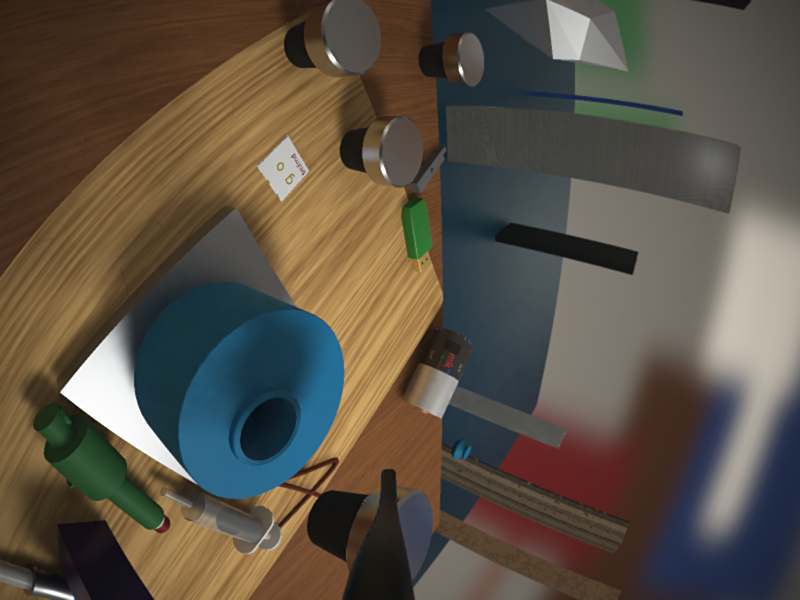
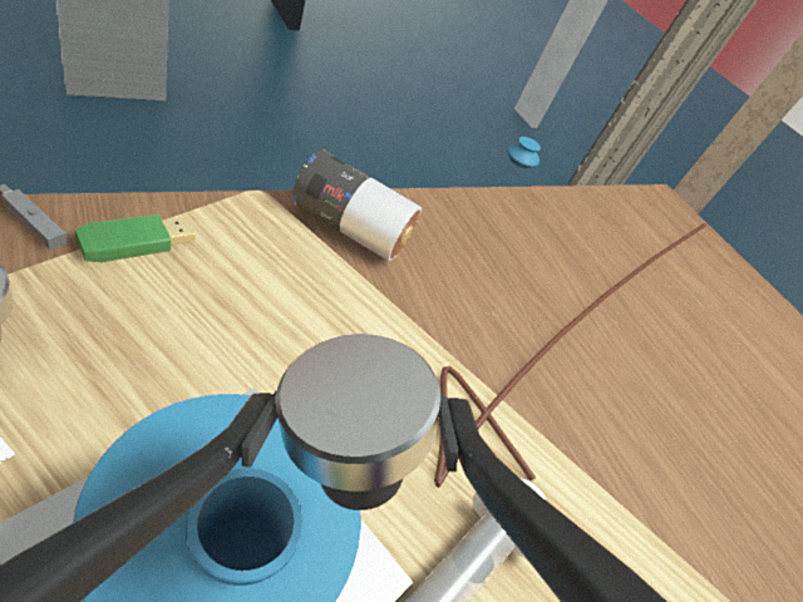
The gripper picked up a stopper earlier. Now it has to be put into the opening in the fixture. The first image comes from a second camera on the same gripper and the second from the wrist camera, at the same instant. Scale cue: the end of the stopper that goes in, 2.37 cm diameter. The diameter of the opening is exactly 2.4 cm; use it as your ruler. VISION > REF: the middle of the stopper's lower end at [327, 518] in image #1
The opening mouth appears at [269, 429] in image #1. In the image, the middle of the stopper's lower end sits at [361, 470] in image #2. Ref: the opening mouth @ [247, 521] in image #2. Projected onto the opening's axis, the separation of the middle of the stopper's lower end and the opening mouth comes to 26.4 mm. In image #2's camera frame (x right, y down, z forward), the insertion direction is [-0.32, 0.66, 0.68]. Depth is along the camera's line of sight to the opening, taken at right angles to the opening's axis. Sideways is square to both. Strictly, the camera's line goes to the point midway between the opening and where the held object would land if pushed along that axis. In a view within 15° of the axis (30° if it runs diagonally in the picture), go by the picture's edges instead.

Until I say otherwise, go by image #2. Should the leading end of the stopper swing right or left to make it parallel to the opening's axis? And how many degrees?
Left, 17°
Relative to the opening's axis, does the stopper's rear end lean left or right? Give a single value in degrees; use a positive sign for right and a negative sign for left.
-17
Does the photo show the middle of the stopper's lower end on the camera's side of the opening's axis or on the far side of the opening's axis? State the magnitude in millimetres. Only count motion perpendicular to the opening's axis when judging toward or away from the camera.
Far side, 11.3 mm
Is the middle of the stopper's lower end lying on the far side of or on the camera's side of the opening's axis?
Far side
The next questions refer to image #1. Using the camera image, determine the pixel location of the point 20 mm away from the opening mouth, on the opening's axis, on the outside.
[310, 459]
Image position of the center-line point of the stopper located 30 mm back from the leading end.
[408, 543]
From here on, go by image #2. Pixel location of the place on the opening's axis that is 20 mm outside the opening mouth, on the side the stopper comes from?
[258, 487]
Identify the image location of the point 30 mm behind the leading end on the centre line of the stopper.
[358, 390]
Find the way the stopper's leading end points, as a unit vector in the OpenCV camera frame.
[-0.03, 0.74, 0.67]
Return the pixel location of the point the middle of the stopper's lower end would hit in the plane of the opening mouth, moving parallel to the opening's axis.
[335, 514]
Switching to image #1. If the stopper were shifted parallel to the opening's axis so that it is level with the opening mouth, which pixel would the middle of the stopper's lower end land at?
[275, 478]
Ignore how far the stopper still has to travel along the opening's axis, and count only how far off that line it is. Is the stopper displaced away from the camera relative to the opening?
Yes
